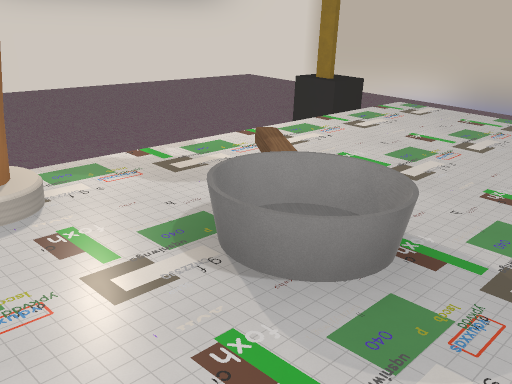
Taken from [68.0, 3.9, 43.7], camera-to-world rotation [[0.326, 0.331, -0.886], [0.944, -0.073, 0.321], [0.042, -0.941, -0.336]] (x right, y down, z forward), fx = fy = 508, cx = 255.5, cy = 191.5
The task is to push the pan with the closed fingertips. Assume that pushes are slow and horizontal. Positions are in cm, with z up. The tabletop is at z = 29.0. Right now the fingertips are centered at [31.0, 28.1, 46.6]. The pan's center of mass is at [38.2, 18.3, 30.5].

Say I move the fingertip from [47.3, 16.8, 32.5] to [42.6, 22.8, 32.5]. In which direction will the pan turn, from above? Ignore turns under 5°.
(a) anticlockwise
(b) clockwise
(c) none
a
